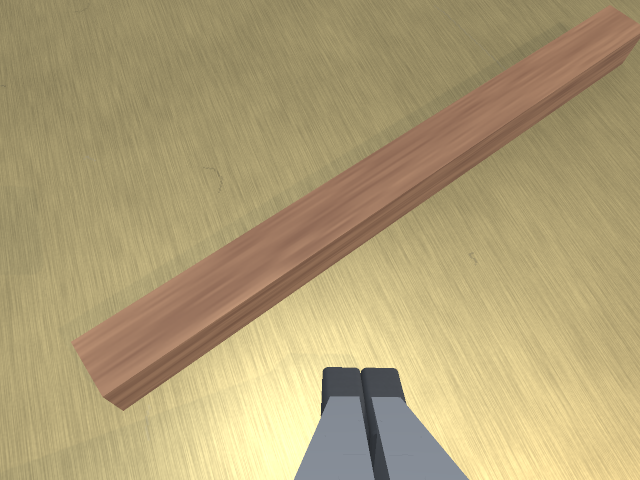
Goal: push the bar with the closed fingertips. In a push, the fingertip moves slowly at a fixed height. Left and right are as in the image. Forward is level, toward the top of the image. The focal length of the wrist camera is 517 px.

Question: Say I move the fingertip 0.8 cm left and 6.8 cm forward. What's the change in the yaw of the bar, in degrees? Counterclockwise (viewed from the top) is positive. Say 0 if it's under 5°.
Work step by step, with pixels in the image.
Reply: The push goes from [358, 393] to [326, 184].
In the image, it goes mostly up.
The center of mass is at [412, 169].
The push's line passes left of the center of mass.
Pushing up, left of the center of mass, turns it clockwise.
Answer: -15

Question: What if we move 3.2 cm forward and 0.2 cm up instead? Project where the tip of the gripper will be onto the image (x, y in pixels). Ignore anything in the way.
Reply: [355, 282]
